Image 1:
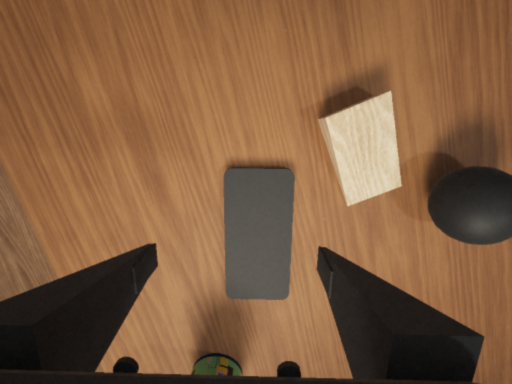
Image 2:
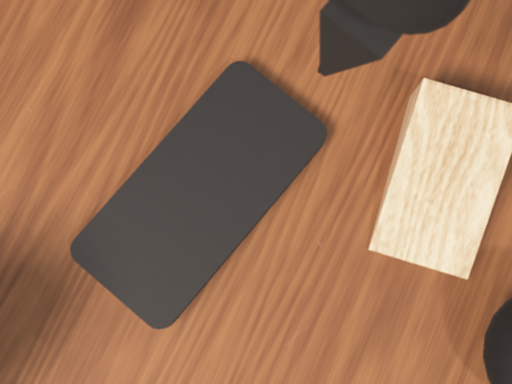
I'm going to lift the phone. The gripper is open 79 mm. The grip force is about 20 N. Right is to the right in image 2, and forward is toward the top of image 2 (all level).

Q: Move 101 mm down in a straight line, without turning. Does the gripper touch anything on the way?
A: No.
